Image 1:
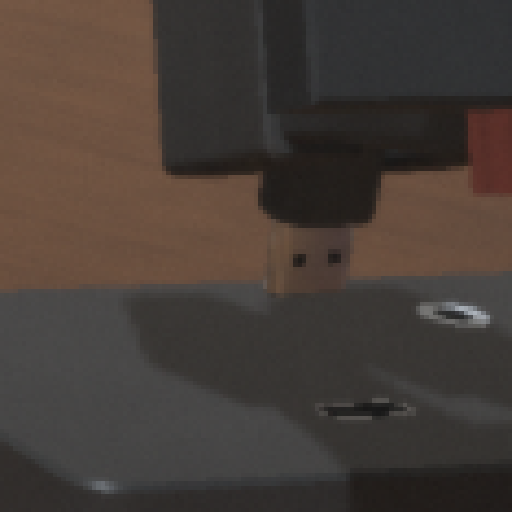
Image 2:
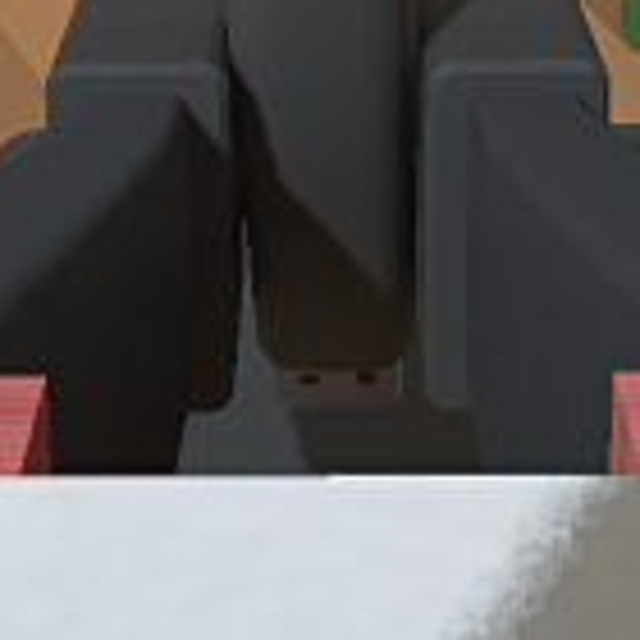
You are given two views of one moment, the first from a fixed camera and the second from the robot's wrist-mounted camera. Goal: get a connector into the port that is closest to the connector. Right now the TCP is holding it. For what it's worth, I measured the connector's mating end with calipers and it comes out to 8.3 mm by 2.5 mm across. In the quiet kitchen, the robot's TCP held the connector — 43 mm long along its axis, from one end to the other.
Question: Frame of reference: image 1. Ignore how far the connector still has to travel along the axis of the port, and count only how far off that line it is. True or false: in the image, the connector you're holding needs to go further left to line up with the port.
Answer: False
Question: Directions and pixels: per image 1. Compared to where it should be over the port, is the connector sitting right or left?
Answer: left
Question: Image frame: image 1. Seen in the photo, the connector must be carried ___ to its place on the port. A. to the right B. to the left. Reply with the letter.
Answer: A
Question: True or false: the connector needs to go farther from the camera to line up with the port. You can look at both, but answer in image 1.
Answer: True
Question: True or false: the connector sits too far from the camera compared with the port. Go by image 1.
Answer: False
